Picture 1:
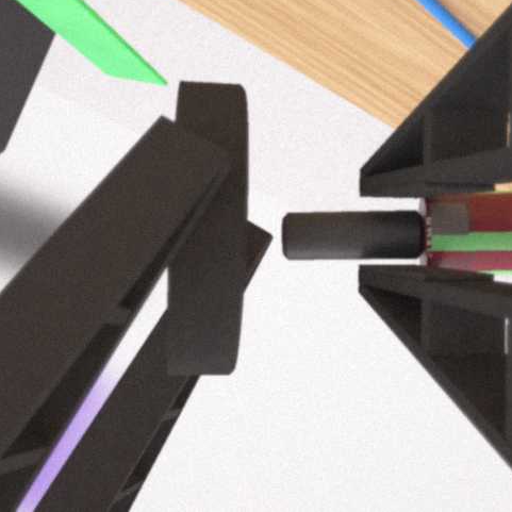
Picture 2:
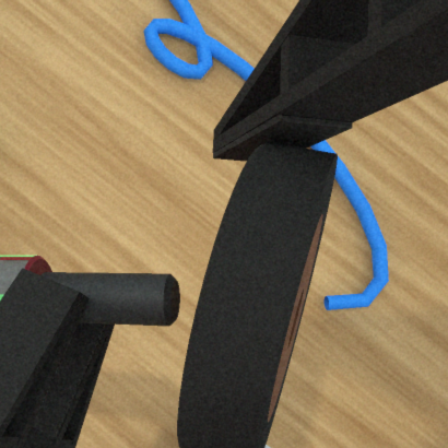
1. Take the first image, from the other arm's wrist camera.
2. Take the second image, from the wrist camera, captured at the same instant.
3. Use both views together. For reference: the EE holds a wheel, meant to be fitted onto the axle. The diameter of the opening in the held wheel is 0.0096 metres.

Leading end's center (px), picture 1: (237, 229)
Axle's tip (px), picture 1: (282, 236)
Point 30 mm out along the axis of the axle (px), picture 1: (118, 238)
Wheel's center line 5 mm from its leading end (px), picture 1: (209, 228)
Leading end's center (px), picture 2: (226, 301)
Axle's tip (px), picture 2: (175, 300)
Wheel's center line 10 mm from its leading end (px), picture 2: (289, 317)
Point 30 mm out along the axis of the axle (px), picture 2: (374, 305)
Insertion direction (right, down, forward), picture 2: [-0.95, -0.02, 0.32]
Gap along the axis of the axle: 8.1 mm
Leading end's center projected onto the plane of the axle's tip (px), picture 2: (177, 300)
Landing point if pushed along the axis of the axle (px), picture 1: (282, 228)
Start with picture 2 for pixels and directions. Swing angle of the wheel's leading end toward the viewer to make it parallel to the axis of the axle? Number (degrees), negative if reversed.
0
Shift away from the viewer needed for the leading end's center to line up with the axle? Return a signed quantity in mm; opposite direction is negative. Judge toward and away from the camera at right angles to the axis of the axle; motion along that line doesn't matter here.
-1.4
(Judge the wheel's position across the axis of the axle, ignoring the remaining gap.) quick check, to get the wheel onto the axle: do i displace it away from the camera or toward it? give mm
toward the camera, 1.4 mm
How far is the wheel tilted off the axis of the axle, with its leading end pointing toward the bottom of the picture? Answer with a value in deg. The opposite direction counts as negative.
-13
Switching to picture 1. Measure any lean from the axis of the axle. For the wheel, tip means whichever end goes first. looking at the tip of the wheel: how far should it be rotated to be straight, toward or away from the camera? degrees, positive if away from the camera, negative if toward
-12°
